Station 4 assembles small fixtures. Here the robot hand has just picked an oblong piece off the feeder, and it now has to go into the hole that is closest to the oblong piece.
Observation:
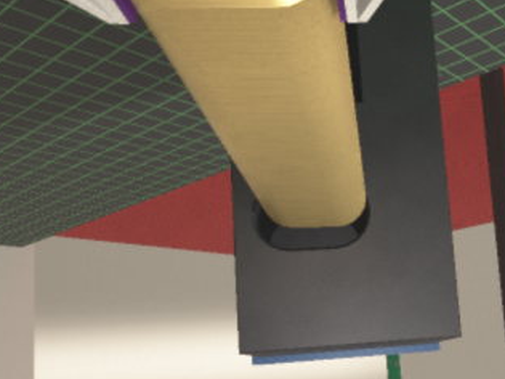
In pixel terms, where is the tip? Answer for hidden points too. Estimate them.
(315, 199)

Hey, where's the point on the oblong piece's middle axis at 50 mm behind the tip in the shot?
(289, 128)

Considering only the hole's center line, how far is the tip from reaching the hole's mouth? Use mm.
Hard to tell when looking along the axis: about 0 to 5 mm. A side view would settle it.

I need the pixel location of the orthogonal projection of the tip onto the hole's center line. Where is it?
(311, 211)

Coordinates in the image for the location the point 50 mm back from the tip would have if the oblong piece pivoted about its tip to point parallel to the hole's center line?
(310, 142)

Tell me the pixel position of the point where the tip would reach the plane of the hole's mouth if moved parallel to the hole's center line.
(315, 200)

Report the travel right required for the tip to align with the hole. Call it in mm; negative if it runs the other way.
-1

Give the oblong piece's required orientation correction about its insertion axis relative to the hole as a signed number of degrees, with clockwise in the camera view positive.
-3.4°

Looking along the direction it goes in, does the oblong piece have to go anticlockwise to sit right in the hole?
Yes

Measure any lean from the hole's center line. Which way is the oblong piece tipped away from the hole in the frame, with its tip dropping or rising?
dropping

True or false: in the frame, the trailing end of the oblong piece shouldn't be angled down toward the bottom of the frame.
False

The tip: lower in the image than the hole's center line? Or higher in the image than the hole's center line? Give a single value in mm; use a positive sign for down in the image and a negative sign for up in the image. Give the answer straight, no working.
-4

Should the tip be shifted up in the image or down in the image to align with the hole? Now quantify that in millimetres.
down, 4 mm

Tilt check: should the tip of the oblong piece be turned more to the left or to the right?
left

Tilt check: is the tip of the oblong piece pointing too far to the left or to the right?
right
